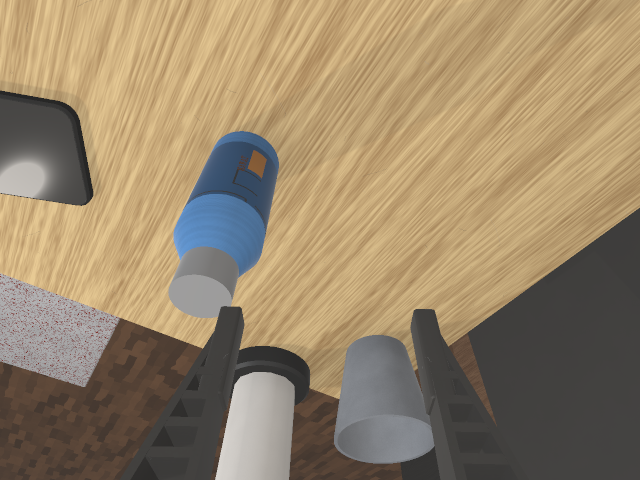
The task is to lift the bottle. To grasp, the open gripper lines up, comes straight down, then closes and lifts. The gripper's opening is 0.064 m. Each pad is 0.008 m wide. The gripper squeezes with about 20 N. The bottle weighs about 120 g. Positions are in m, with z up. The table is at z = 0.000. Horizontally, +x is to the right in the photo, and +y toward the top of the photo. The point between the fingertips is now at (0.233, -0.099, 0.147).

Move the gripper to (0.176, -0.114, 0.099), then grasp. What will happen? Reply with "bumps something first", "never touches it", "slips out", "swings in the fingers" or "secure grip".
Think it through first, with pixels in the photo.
Open fingertips: (149, 259) and (278, 261)
Their height above the table: 0.099 m
Way in: clear.
The fingers overlap it by 0.025 m from their tips.
Width at the pads: 0.031 m
Once gripped, the pads press on it about 25° from head-on.
Weight: about 120 g
Center of mass: (230, 207), 0.001 m horizontally from the middle of where it's gripped
The pads can hold that.
Answer: secure grip

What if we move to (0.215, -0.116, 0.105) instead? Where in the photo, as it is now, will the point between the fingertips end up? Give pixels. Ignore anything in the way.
(290, 274)

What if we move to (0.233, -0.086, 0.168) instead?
(327, 341)
